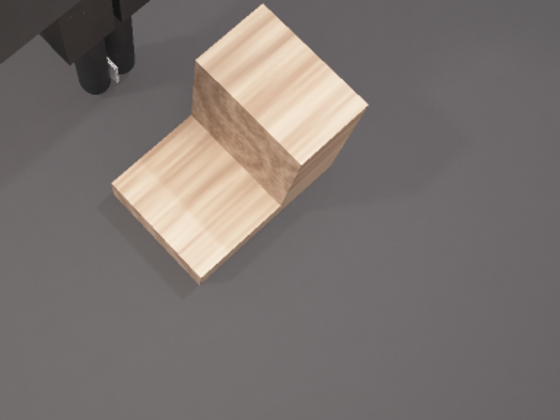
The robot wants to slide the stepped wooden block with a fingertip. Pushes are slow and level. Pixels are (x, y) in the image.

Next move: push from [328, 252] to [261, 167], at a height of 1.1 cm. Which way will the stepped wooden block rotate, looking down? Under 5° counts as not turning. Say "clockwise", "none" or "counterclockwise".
none
